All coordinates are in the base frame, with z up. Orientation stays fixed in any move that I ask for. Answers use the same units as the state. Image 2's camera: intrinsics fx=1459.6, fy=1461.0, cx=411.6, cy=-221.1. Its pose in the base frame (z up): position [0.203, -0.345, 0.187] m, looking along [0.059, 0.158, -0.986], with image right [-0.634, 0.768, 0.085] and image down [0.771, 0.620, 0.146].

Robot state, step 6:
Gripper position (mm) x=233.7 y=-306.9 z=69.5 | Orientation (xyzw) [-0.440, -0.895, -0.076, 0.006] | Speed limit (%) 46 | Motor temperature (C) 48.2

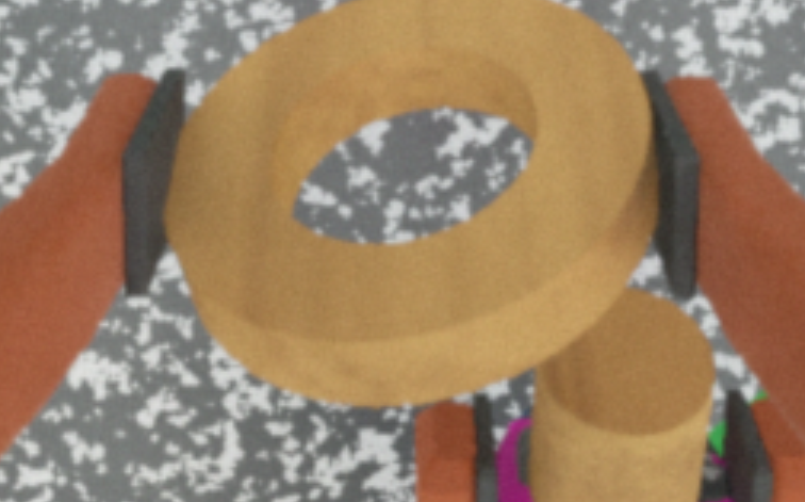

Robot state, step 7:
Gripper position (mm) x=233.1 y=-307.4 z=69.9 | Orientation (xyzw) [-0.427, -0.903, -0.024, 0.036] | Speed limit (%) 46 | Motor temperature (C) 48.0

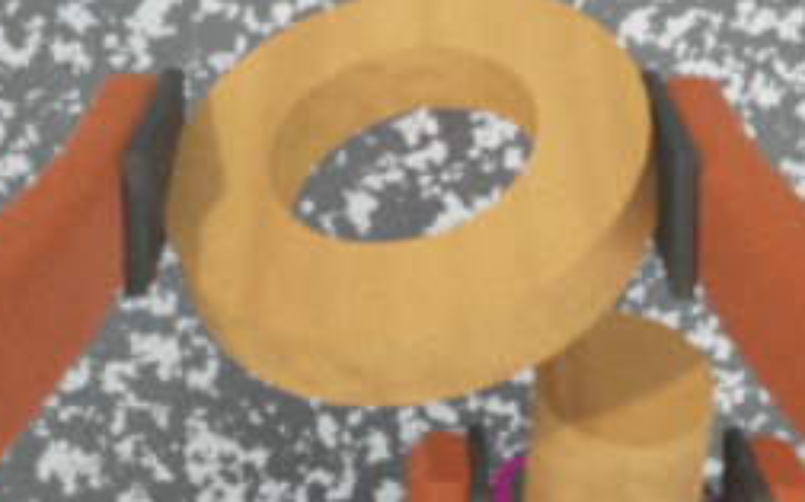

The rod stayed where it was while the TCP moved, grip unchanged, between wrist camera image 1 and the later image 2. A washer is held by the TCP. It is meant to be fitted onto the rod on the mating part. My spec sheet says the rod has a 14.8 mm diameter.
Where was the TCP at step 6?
x=233.7 y=-306.9 z=69.5
